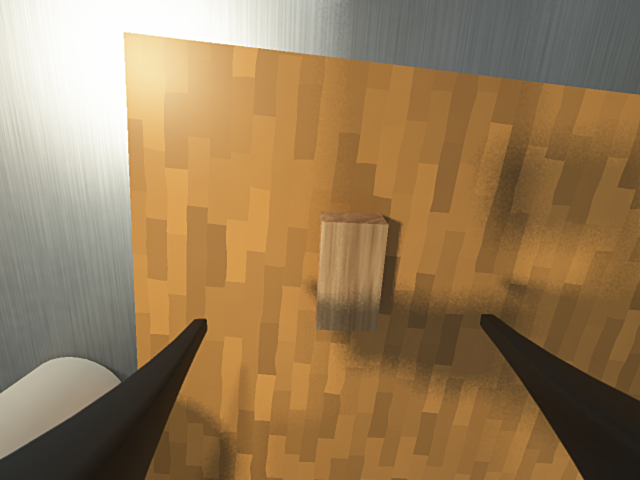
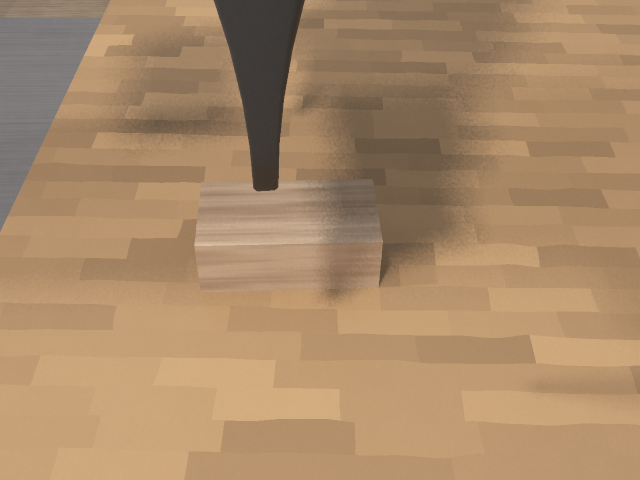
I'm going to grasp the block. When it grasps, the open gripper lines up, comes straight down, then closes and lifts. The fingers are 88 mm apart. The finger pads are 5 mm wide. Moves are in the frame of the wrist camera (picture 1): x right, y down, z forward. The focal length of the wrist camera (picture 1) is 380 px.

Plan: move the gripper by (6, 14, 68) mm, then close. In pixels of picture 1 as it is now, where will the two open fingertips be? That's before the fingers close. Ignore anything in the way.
(260, 322) and (436, 319)

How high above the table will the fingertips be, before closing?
10 mm

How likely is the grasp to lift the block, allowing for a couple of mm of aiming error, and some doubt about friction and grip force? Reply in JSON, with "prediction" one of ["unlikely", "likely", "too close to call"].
{"prediction": "too close to call"}

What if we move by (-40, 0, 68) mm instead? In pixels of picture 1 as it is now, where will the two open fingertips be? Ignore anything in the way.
(167, 293) and (343, 291)

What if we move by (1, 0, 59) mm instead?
(246, 296) and (430, 293)
